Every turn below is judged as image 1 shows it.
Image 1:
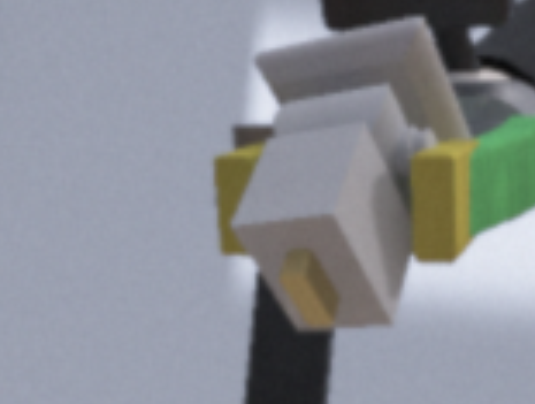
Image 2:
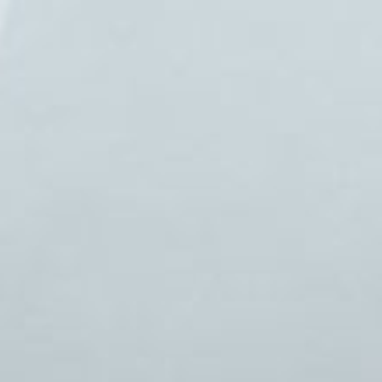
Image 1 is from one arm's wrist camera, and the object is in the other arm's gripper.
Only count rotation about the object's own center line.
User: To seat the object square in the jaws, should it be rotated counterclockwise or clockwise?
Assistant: clockwise
